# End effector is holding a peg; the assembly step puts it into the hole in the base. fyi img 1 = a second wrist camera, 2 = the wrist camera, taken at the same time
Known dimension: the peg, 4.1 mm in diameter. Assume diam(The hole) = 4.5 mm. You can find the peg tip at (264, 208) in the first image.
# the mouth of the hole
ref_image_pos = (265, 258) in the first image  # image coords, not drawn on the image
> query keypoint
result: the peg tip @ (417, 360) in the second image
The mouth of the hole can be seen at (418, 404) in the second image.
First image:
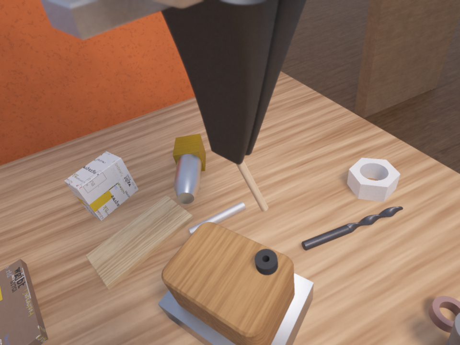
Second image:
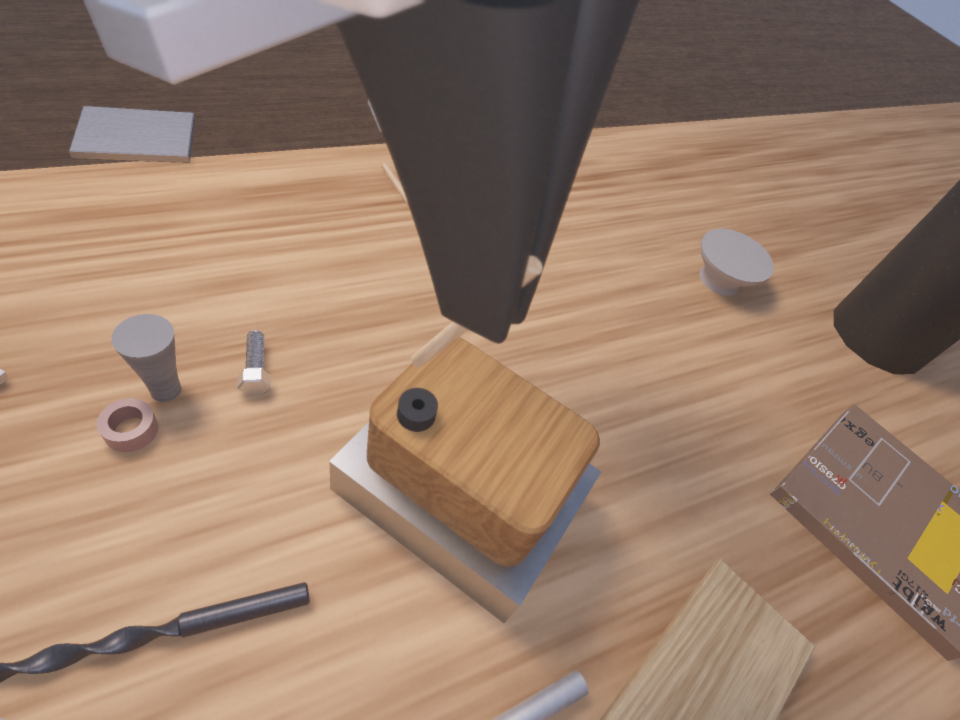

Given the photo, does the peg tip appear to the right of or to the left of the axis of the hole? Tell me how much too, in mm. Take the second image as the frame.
left, 2.7 mm

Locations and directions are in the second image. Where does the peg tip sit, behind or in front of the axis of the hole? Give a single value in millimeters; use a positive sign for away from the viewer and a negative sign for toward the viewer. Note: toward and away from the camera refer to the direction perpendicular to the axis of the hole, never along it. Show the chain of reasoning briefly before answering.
The second image: bottom at (417, 360), hole at (418, 404)
The first image: bottom at (264, 208), hole at (265, 258)
Let g be the gap along the axis, d the offset away from the second image's camera, and s the offset to the right in the second image
s ≈ -2.7 mm
In the second image it looks 12.2 mm out along the axis: 0.54 g + 0.84 d + 0.01 s = 12.2
In the first image it looks 25.1 mm out along the axis: 0.51 g - 0.85 d + 0.12 s = 25.1
Solving: g = 35.8 mm, d = -8.4 mm
=> -8.4

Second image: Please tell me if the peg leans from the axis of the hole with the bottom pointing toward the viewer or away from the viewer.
away

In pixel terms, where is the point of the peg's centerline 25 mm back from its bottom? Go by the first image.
(244, 171)

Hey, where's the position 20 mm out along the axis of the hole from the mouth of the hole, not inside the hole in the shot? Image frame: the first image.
(262, 239)

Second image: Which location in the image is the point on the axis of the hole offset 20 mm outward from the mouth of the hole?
(425, 370)

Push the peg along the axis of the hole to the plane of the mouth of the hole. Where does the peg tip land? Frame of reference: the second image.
(406, 423)

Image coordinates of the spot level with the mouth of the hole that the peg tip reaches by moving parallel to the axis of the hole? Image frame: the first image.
(270, 246)
